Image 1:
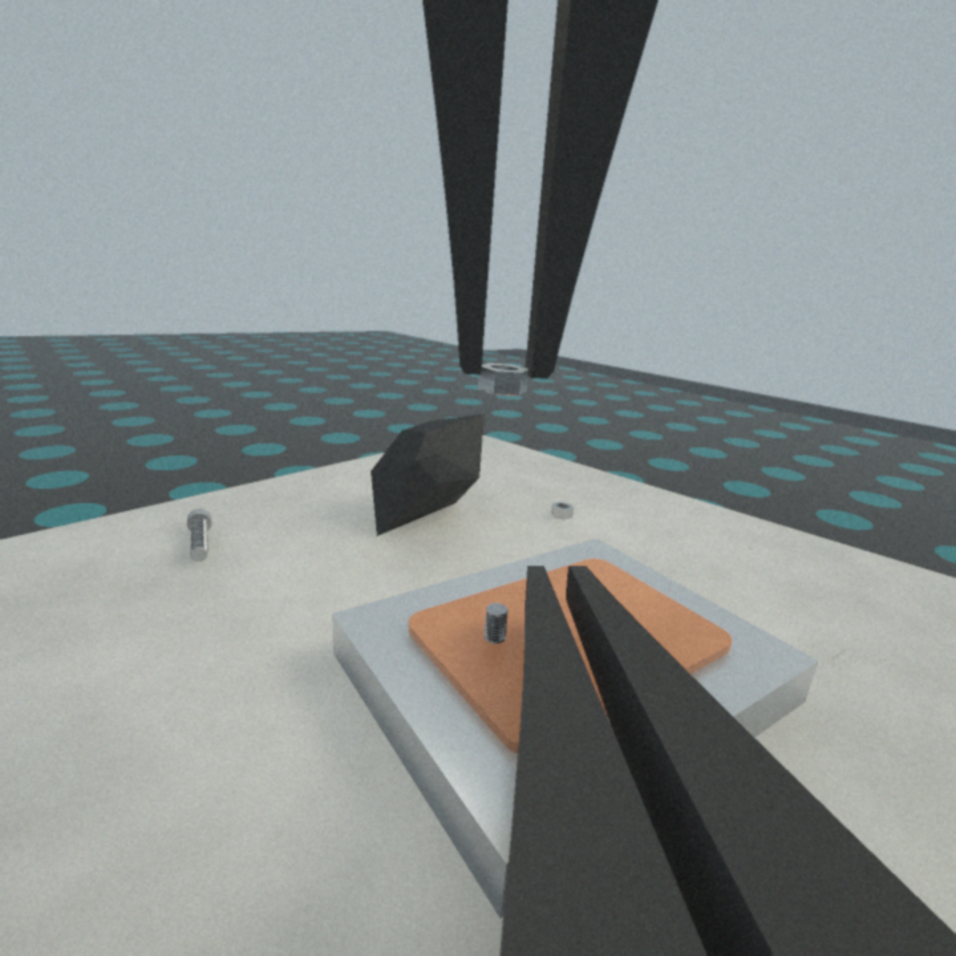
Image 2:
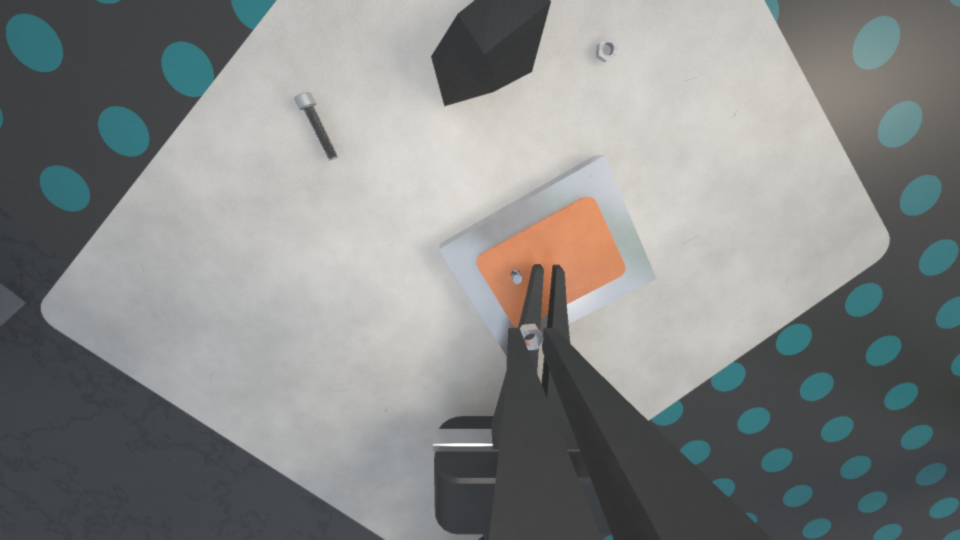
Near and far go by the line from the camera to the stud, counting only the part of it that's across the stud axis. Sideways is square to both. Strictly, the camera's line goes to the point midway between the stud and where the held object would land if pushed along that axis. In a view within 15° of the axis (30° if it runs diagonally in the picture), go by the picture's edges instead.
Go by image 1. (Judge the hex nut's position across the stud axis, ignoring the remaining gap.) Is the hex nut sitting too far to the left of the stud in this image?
Yes
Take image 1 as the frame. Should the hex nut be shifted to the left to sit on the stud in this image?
No
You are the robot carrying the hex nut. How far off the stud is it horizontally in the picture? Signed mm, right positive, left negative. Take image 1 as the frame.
-3 mm
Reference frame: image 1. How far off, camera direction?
3 mm too close to the camera.
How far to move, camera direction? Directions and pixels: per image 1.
3 mm away from the camera.
